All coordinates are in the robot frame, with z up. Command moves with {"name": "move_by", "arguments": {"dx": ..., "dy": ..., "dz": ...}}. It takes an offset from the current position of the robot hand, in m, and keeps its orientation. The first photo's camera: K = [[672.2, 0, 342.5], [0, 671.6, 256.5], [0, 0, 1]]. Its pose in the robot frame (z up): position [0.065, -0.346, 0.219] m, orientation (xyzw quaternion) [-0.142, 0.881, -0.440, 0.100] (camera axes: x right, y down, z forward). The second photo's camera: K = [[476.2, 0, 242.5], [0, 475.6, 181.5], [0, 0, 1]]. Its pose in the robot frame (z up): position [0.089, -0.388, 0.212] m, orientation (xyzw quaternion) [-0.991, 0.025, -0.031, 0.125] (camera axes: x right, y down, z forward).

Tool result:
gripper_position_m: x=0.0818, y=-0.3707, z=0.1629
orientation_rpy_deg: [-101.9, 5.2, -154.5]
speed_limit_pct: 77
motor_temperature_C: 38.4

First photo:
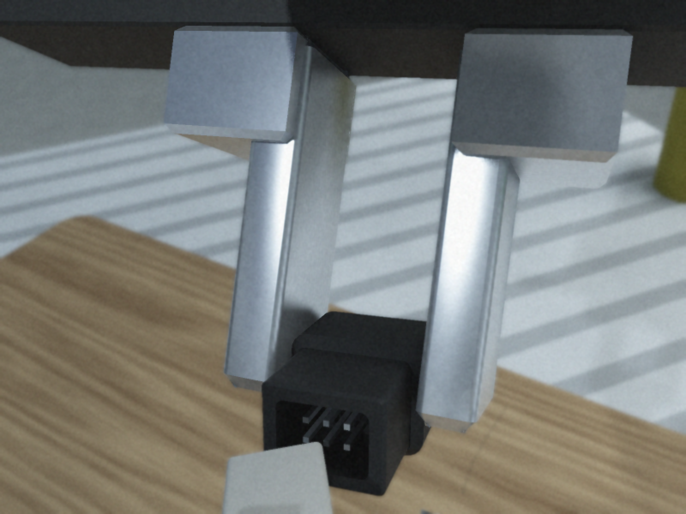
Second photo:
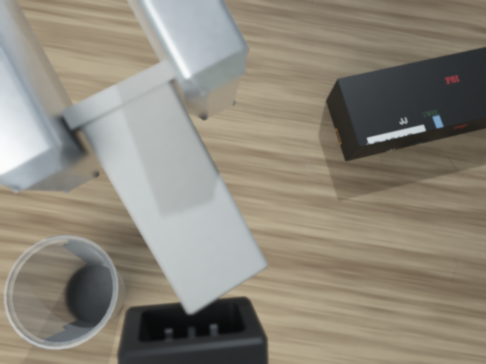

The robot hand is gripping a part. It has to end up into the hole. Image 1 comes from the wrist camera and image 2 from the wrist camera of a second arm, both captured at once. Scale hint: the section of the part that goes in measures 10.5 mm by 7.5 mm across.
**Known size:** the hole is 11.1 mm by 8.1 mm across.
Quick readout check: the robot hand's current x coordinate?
0.0818
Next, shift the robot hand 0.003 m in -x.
{"name": "move_by", "arguments": {"dx": -0.0030, "dy": 0.0000, "dz": 0.0000}}
